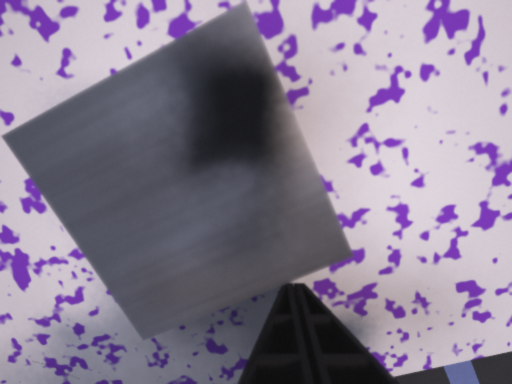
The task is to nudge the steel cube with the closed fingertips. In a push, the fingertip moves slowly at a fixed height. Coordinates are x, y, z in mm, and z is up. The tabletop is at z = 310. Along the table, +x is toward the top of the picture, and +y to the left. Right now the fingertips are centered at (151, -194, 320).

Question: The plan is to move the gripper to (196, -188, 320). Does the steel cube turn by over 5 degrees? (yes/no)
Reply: yes

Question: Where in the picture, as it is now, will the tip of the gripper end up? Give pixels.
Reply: (280, 173)
